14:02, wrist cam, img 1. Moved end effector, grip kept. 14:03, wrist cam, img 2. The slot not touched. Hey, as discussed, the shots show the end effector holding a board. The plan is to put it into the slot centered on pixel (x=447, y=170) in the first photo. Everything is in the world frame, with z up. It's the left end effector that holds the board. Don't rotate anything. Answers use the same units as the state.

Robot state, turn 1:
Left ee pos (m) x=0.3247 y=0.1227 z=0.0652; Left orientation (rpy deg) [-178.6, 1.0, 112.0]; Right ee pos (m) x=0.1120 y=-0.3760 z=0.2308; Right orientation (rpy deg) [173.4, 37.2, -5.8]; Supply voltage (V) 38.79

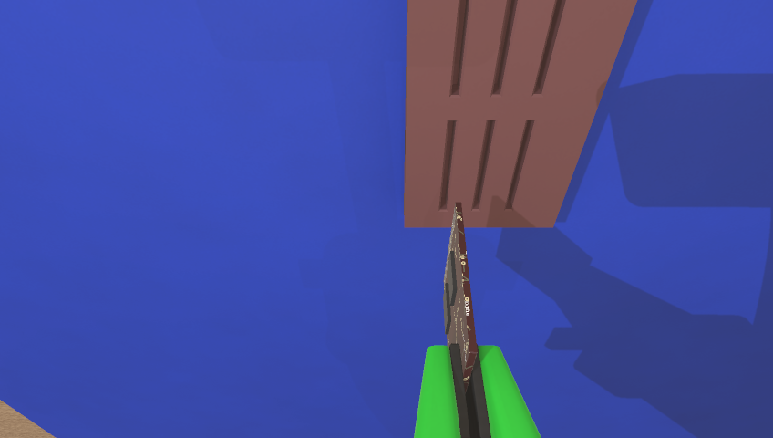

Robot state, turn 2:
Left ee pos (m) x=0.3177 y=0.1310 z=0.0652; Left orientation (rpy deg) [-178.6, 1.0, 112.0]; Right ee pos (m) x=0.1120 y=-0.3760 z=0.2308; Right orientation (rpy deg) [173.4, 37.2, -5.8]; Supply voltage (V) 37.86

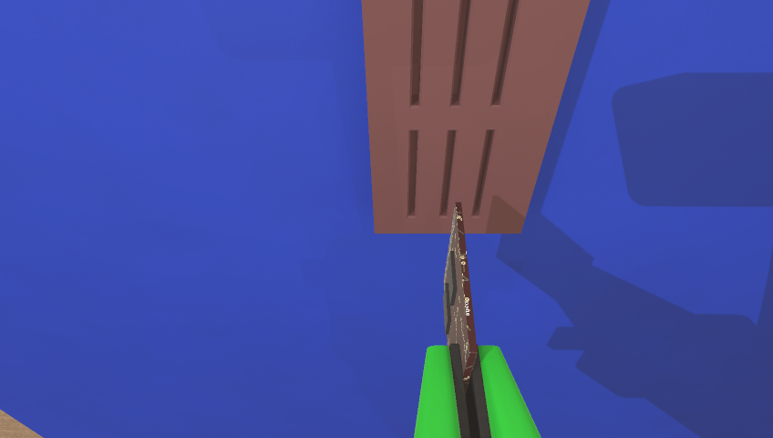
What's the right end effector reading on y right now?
-0.3760
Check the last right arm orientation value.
[173.4, 37.2, -5.8]
